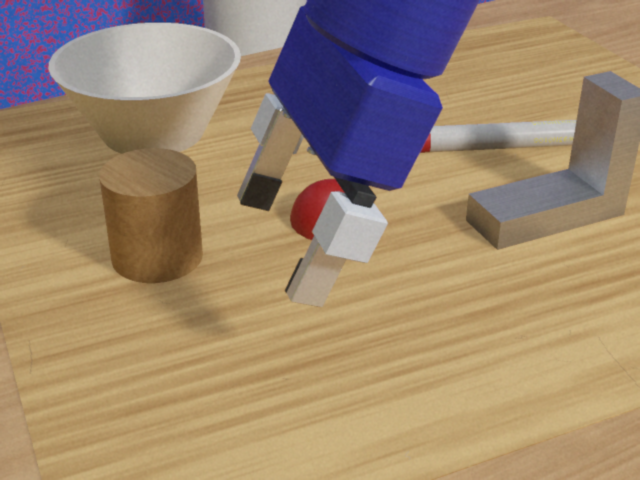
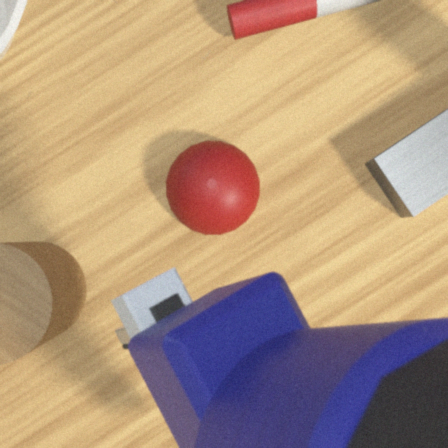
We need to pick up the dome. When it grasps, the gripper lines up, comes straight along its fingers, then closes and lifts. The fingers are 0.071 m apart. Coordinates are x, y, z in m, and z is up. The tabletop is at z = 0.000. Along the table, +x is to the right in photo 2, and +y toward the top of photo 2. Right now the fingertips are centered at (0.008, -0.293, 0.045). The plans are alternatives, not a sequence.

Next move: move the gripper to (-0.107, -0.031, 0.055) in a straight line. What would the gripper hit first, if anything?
The bowl

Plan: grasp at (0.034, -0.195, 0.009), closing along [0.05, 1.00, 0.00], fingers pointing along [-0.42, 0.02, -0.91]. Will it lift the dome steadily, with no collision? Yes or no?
No

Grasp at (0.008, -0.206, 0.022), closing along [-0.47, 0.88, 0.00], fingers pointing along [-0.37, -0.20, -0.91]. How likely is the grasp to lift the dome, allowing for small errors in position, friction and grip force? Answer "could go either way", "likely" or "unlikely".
unlikely

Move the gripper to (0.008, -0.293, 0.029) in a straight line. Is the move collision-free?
Yes

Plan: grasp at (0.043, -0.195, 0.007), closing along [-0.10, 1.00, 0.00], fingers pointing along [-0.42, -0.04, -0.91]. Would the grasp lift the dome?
No

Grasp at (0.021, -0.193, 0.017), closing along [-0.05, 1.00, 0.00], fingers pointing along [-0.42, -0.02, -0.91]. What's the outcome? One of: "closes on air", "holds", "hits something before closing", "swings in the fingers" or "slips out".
slips out
